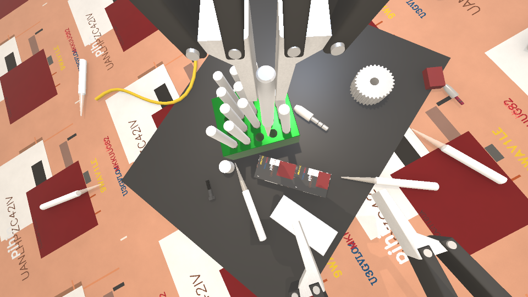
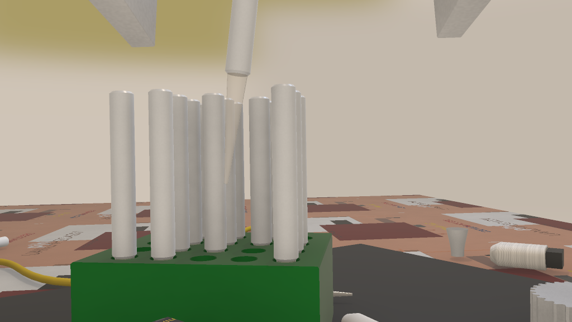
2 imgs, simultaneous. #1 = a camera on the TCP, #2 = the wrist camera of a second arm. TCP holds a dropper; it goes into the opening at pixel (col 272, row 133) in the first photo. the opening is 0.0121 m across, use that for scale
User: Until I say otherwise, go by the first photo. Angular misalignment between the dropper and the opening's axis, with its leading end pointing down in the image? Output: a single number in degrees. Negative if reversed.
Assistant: 2.8
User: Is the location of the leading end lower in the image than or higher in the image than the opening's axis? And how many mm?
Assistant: Lower, 10.9 mm
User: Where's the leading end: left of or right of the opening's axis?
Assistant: Left
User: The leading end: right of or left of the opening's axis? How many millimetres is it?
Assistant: Left, 2.1 mm
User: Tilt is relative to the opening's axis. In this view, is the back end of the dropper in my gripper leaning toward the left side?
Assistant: No
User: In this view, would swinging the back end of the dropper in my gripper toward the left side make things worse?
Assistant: No
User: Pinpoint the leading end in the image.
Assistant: [268, 135]
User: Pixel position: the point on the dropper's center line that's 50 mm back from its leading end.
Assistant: [267, 120]
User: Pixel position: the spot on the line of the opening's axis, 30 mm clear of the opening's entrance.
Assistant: [270, 127]
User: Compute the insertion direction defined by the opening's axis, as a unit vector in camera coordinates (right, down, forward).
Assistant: [0.15, 0.17, 0.97]
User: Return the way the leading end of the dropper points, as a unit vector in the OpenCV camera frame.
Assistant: [0.04, 0.22, 0.98]
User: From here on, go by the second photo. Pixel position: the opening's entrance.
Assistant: [244, 258]
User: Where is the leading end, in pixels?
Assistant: [225, 183]
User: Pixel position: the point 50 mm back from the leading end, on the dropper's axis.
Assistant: [238, 63]
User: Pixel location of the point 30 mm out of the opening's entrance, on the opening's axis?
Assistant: [243, 189]
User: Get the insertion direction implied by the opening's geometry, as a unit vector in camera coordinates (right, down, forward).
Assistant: [0.02, 1.00, 0.00]
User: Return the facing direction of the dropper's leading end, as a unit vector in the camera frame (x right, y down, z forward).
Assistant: [-0.11, 0.99, 0.00]
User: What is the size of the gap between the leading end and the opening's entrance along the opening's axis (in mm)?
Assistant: 33.3 mm
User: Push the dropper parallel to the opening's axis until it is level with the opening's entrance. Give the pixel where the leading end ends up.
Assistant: [227, 263]
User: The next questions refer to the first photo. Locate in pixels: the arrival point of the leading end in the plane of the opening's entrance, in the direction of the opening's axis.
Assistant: [271, 141]
